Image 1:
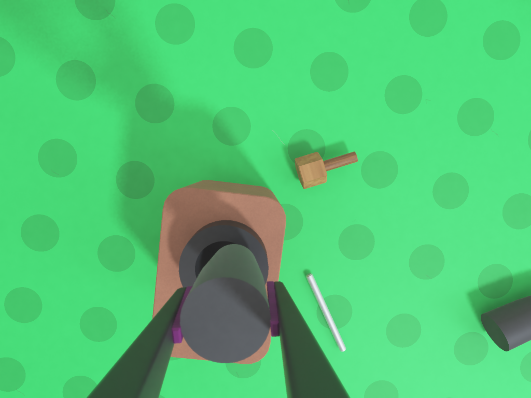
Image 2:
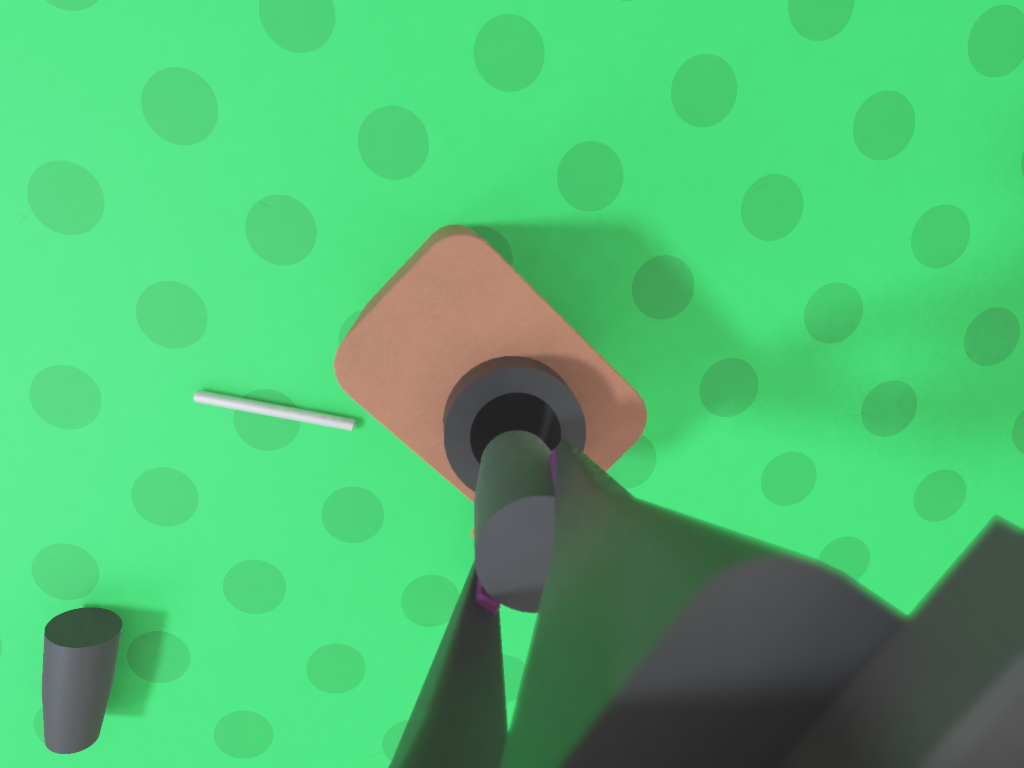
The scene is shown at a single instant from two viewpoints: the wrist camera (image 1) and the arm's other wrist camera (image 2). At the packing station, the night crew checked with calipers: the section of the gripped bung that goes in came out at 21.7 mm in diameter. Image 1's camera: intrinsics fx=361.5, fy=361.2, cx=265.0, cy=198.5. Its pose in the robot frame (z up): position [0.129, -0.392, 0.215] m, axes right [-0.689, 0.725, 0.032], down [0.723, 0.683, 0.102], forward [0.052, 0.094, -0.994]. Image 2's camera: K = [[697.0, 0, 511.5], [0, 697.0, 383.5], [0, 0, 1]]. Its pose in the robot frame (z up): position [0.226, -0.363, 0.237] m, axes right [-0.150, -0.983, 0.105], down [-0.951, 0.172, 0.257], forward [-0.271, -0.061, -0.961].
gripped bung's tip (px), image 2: [516, 463]
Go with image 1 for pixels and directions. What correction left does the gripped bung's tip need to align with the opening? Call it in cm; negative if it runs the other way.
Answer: 0.36
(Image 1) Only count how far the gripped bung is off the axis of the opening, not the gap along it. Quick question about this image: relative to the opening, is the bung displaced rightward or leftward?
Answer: It's displaced rightward.
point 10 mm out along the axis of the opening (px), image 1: [221, 277]
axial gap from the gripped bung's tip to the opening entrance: 0.50 cm
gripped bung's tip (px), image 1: [234, 265]
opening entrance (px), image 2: [515, 436]
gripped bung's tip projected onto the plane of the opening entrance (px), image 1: [234, 262]
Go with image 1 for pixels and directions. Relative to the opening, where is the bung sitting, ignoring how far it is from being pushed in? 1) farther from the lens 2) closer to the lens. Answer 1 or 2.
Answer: 2
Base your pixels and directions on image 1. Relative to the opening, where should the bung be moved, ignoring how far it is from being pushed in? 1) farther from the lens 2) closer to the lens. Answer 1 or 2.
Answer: 1
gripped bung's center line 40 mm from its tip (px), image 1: [227, 311]
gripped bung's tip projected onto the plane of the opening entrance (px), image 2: [513, 456]
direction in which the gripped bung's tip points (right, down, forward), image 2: [-0.08, -0.25, 0.96]
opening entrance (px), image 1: [223, 269]
